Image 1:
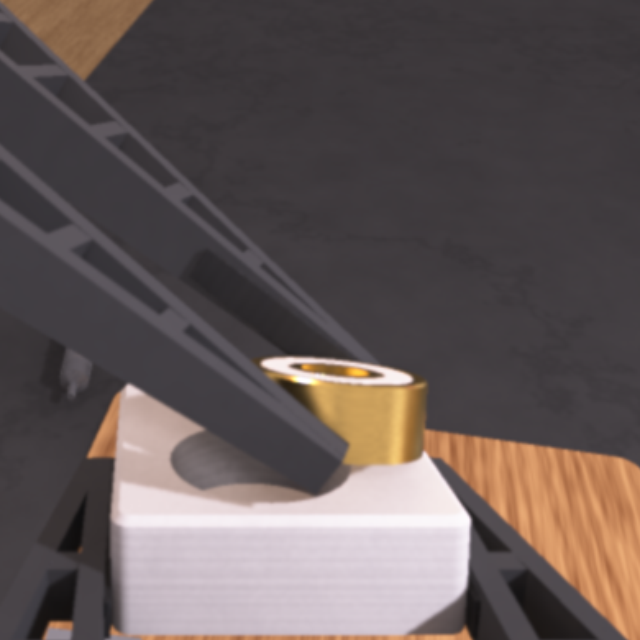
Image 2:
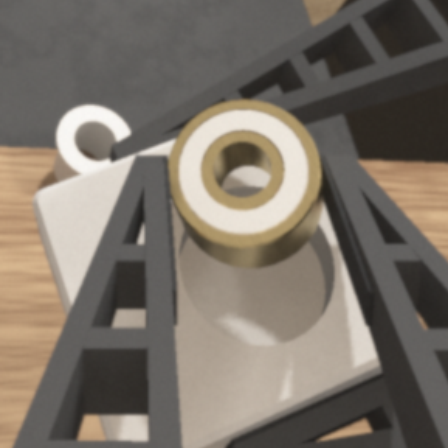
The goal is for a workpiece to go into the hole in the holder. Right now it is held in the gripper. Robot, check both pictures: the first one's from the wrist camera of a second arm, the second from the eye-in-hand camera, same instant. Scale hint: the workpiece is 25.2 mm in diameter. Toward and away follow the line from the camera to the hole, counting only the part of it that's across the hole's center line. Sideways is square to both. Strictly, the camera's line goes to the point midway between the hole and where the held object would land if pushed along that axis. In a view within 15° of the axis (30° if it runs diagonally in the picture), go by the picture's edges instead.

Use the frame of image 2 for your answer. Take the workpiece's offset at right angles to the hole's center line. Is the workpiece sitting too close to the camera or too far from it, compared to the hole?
Too far

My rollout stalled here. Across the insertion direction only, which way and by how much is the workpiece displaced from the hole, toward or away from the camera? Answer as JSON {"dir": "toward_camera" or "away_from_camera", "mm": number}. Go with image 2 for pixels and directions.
{"dir": "away_from_camera", "mm": 9}

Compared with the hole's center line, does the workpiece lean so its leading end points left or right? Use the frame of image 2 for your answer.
Right

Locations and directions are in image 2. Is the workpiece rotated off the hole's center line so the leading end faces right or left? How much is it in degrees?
Right, 11 degrees
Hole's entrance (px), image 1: [259, 460]
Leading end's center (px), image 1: [330, 441]
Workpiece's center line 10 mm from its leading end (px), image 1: [335, 370]
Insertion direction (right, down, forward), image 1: [0.00, 0.99, 0.14]
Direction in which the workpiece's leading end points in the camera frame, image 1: [-0.08, 1.00, -0.05]
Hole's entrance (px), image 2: [256, 261]
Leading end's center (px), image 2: [248, 193]
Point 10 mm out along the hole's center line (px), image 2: [262, 240]
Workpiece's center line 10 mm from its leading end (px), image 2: [242, 169]
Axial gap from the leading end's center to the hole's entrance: 4 mm
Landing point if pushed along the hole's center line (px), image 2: [246, 202]
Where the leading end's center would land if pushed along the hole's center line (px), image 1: [330, 469]
